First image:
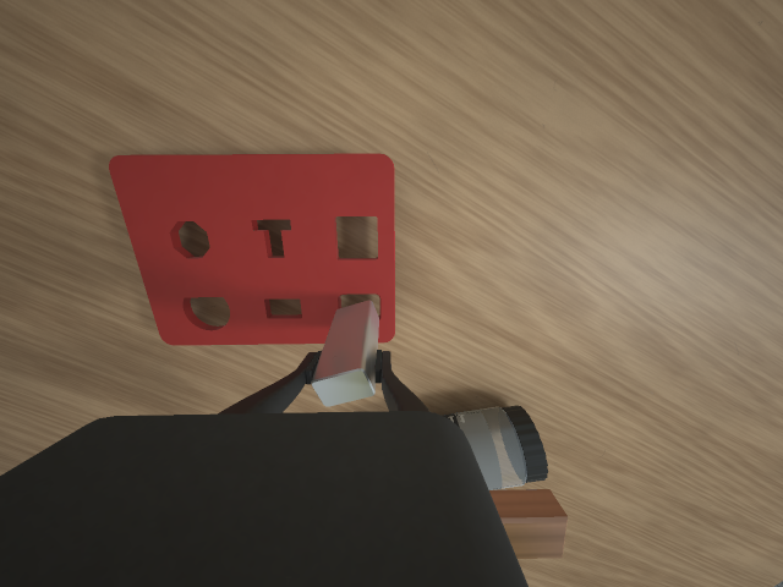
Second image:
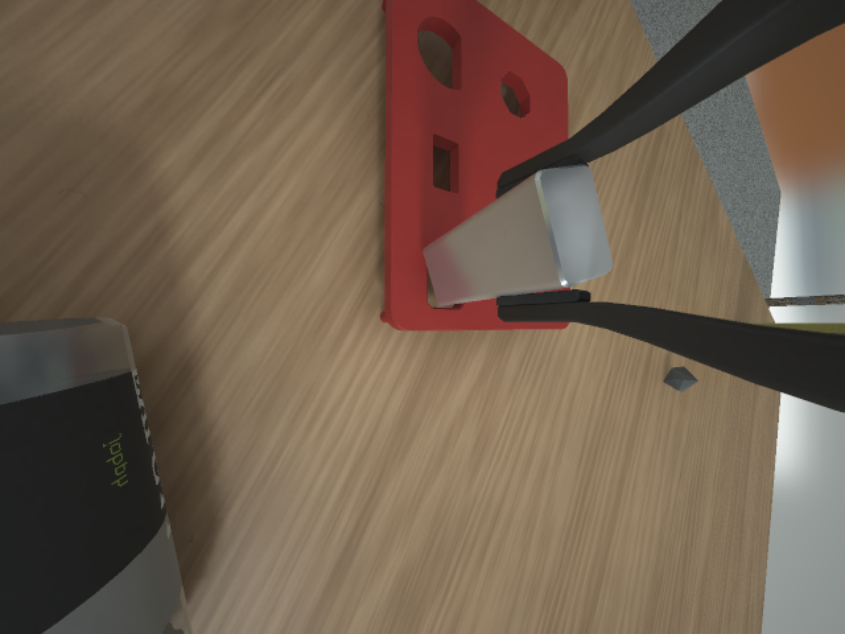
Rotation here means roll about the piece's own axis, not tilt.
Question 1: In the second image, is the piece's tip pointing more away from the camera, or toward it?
Away
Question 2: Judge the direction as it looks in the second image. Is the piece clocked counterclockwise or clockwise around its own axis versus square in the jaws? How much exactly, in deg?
17.5° counterclockwise
